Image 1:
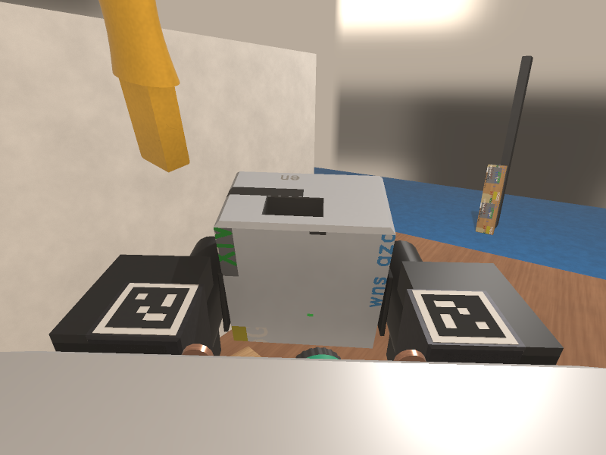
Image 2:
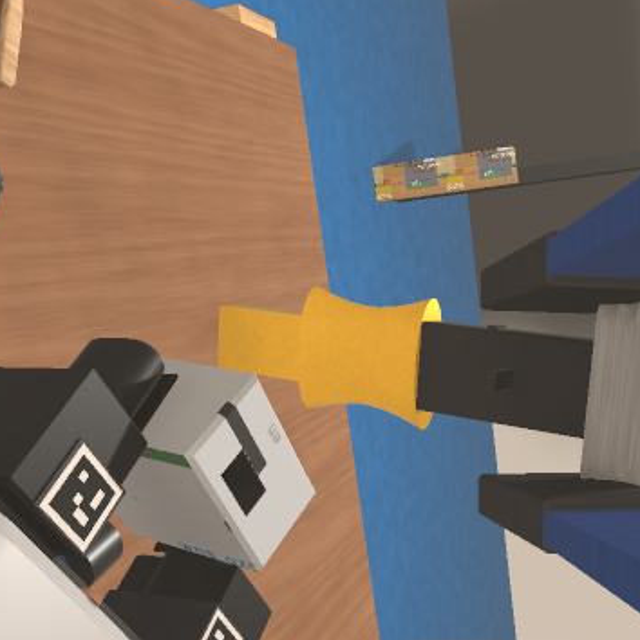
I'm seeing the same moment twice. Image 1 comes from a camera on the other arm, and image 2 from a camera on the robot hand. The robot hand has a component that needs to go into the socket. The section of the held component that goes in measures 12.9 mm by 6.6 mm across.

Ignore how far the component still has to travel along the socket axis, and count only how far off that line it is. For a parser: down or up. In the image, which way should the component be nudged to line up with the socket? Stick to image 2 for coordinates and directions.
down

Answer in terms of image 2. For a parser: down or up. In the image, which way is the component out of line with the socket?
up

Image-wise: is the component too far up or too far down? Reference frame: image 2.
Too far up

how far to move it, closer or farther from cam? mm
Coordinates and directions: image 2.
farther, 20.7 mm

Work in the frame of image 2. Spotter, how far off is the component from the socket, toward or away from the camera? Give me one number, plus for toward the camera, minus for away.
+20.7 mm

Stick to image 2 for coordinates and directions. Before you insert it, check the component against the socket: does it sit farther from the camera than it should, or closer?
Closer

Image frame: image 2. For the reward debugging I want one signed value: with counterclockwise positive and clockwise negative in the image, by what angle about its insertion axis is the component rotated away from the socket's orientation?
-37°

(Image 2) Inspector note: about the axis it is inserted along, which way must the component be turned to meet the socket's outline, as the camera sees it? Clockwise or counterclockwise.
counterclockwise

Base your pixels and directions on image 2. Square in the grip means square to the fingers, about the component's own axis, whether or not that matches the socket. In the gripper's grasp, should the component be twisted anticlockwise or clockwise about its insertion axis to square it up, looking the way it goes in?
Clockwise
